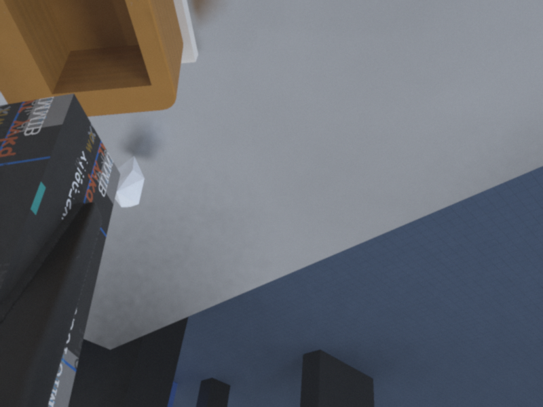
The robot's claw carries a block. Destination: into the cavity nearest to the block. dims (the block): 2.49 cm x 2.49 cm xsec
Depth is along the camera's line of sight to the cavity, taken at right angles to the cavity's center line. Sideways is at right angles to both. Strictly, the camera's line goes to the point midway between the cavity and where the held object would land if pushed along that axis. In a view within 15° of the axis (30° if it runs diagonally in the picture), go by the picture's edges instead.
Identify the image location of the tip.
(48, 144)
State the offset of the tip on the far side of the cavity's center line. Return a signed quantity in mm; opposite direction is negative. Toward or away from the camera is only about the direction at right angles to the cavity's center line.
1.5
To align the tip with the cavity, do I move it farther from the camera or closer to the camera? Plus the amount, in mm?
1.5 mm closer
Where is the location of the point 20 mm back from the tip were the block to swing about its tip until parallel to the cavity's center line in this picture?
(23, 209)
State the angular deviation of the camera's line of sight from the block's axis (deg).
46
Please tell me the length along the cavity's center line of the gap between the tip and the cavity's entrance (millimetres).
40.9
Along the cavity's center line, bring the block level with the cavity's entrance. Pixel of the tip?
(85, 50)
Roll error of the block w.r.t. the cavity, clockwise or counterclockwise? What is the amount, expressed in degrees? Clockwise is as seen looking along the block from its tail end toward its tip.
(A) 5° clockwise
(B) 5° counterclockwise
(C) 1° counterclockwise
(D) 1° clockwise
B
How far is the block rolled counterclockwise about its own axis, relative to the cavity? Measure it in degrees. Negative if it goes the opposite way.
5
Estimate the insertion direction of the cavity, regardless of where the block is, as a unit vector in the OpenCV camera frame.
[-0.05, -0.76, 0.65]
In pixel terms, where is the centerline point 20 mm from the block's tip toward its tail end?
(23, 209)
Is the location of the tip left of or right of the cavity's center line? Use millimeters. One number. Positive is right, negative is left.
1.2
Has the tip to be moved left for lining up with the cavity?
yes
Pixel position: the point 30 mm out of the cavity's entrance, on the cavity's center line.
(56, 108)
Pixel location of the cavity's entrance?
(82, 44)
